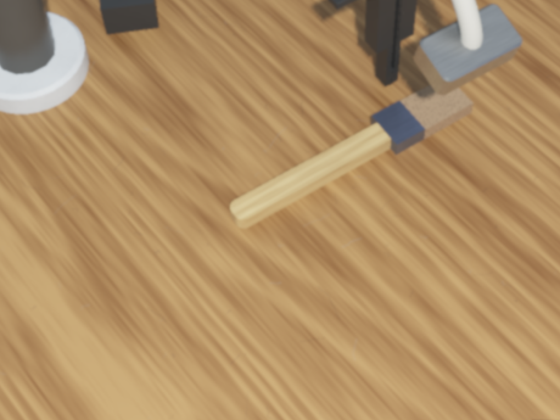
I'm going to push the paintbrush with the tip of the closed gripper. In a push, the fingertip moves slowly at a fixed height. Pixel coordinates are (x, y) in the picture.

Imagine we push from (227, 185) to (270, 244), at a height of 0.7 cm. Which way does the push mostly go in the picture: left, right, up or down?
down

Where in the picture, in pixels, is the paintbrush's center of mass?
(367, 144)

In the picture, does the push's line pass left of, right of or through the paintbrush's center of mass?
Left of it

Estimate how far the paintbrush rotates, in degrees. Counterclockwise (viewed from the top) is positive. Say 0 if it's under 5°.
20
